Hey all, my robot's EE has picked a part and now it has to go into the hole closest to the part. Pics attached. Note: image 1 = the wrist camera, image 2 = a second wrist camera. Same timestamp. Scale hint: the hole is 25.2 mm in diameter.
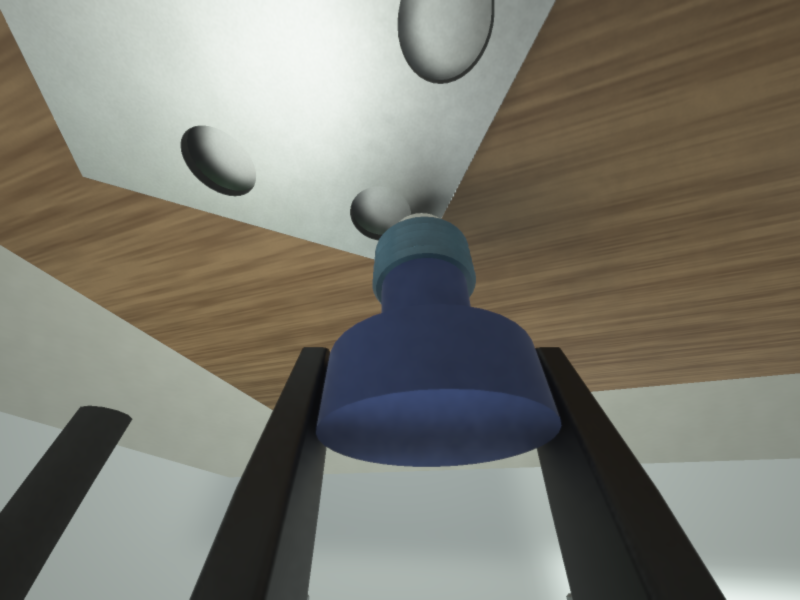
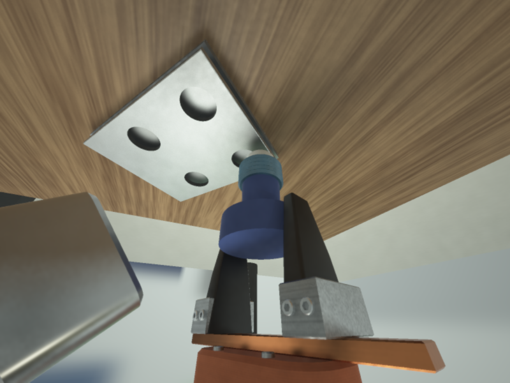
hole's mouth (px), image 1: x=380, y=215
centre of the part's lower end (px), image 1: x=420, y=238
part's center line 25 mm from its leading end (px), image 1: x=423, y=282
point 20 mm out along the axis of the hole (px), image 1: x=376, y=246
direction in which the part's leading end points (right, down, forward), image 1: [0.00, -0.75, 0.66]
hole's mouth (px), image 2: x=245, y=159
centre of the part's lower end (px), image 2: x=260, y=160
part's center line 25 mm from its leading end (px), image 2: x=260, y=182
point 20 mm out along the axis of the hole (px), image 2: x=243, y=176
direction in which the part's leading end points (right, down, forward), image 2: [0.00, -0.81, 0.58]
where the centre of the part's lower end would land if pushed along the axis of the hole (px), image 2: x=260, y=152
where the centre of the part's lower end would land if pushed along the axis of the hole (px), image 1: x=419, y=224

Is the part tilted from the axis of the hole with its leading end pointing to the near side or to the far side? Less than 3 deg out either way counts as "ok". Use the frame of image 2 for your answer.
ok

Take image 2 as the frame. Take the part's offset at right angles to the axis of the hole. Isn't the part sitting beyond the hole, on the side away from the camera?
No
